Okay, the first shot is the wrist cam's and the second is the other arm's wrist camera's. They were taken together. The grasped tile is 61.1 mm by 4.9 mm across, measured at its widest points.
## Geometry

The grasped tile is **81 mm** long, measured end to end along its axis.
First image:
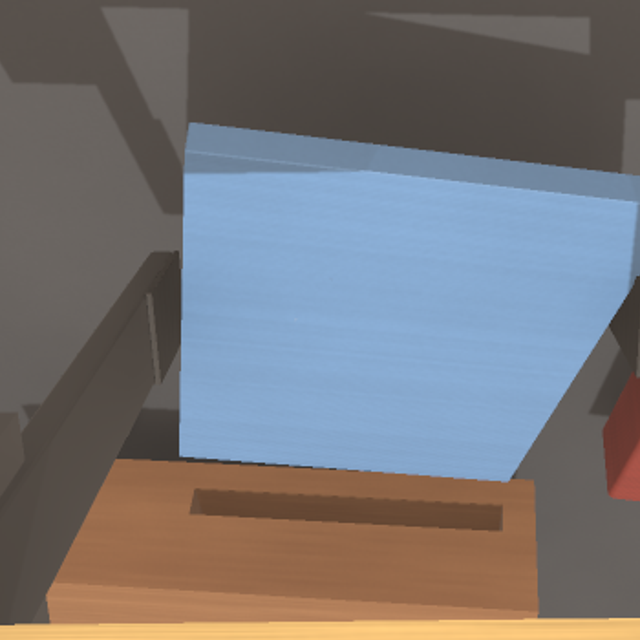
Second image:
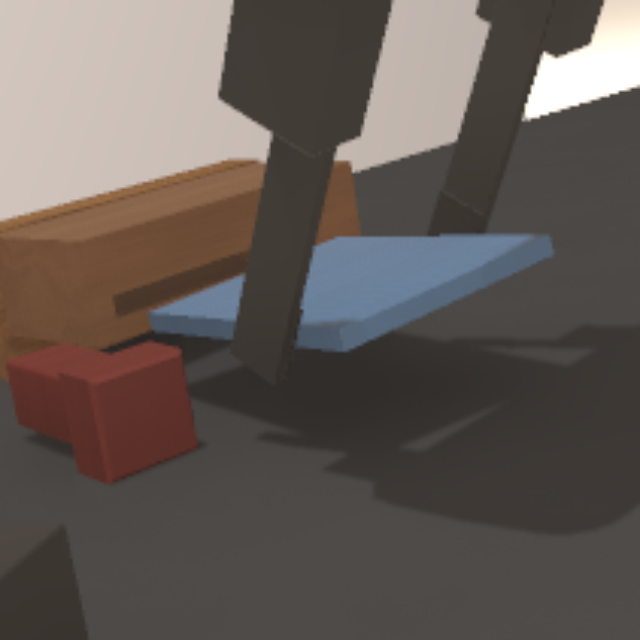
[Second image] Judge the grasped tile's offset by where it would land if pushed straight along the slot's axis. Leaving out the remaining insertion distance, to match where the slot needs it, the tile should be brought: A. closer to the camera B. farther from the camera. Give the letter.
B
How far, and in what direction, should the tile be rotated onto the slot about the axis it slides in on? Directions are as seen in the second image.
4 degrees clockwise
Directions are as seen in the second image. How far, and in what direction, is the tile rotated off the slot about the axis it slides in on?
4 degrees counterclockwise
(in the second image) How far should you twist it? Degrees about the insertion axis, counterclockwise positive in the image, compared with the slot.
-4
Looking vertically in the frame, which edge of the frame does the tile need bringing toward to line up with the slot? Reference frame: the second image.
The top edge
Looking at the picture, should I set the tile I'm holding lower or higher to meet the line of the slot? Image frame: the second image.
higher
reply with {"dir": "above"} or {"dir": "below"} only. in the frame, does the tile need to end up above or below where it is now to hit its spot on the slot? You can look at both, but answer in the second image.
{"dir": "above"}
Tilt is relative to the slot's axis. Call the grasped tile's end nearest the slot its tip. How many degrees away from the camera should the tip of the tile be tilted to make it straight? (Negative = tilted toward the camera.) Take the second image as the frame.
-12°
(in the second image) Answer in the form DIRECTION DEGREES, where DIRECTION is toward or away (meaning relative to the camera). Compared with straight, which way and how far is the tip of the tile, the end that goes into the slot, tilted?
away 12
